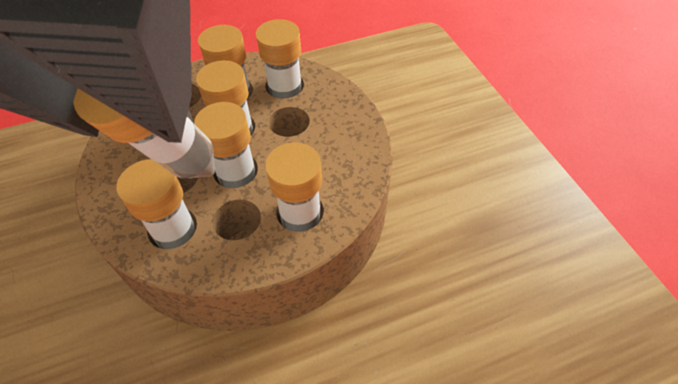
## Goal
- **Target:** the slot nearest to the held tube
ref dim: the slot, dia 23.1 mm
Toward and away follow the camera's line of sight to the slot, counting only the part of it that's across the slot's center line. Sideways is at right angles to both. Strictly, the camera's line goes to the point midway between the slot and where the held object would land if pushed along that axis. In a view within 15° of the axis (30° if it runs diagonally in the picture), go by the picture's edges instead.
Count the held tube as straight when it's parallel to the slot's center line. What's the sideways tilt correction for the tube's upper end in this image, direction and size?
Right, 16°

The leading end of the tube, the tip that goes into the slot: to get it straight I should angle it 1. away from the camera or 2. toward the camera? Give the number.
2

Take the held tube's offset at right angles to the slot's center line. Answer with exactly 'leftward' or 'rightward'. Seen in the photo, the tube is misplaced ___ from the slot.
leftward

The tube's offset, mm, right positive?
-4 mm

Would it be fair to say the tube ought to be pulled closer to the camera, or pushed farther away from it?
pulled

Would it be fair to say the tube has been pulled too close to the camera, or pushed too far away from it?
pushed

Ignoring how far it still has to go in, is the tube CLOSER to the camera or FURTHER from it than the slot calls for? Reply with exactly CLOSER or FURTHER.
FURTHER
